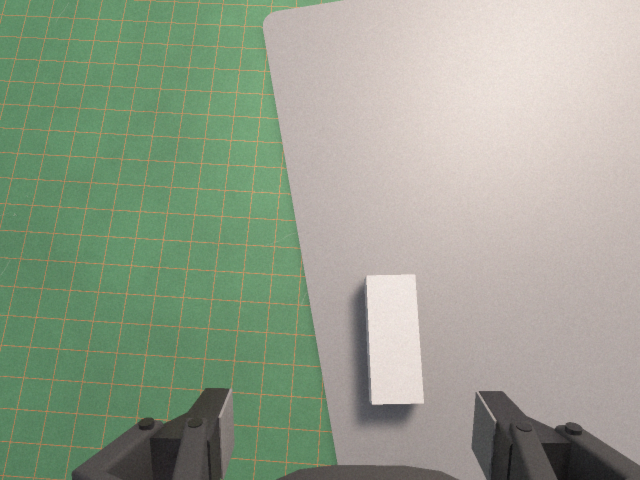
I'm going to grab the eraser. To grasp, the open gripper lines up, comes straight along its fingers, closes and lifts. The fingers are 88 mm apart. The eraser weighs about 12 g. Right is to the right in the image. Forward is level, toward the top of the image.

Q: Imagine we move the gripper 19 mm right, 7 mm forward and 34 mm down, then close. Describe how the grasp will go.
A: It's held firmly, and lifts cleanly.

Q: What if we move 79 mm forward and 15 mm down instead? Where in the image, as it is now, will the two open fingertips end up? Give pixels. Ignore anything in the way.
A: (248, 222) and (448, 223)

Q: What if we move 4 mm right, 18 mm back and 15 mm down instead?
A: (250, 459) and (476, 462)

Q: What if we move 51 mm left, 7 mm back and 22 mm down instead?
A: (120, 426) and (332, 428)
